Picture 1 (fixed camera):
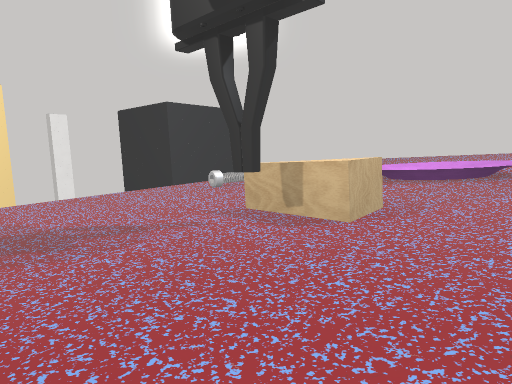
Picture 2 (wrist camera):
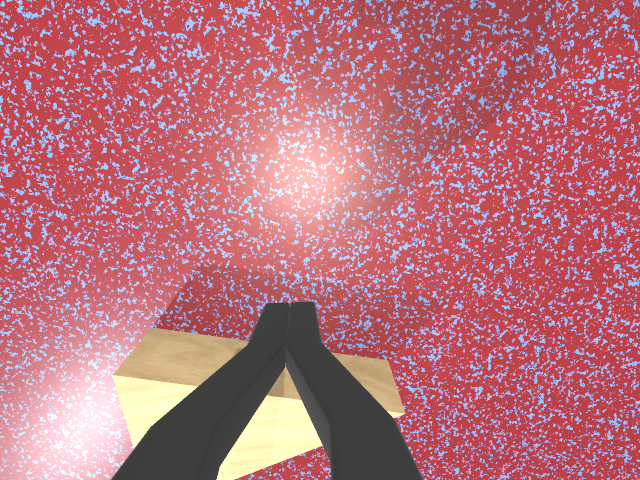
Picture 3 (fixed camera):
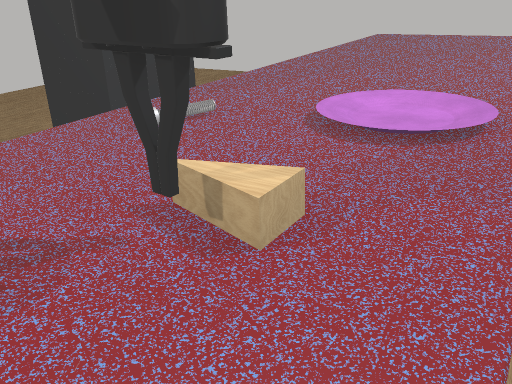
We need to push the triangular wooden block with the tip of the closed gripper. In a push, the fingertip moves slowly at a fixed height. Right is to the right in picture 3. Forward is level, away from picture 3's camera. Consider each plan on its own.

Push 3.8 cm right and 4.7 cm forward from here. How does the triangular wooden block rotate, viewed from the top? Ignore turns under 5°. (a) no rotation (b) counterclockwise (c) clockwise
c

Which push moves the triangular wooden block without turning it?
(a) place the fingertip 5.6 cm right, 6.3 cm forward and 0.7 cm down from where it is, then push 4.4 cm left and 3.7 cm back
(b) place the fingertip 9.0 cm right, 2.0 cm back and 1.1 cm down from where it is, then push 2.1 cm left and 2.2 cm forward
(b)

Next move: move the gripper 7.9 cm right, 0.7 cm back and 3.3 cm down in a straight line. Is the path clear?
No.

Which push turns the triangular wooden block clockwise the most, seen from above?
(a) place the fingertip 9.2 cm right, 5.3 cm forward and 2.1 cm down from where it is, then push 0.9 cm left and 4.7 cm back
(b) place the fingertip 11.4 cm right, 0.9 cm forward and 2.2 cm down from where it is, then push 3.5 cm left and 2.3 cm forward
(a)

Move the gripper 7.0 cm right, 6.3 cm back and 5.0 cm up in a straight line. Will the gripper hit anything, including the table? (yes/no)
no

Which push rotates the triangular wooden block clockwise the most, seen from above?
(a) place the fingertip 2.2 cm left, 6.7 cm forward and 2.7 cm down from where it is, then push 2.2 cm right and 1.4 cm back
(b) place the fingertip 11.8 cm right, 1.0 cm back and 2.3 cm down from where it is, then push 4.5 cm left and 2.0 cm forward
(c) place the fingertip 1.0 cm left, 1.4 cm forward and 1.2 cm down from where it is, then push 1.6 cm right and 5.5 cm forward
(c)

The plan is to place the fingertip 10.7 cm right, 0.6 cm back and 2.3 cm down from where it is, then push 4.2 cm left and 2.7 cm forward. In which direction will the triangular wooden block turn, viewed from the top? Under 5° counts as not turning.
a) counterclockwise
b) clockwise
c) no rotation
a

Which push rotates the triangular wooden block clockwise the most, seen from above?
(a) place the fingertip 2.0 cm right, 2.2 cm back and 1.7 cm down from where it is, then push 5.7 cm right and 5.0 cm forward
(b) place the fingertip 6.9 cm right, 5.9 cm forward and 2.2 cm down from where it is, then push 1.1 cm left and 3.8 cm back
(b)

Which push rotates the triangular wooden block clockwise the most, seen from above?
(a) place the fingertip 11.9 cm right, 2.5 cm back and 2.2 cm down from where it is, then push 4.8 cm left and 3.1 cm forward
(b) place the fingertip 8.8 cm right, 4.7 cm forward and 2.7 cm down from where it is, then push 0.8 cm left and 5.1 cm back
(b)

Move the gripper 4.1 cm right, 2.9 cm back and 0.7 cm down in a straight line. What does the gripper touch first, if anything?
Nothing

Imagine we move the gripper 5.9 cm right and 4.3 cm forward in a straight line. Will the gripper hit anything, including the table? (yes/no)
yes

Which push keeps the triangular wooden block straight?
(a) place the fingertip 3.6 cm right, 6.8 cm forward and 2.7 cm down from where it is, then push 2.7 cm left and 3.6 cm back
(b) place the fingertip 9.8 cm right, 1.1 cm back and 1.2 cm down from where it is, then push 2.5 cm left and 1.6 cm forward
(b)
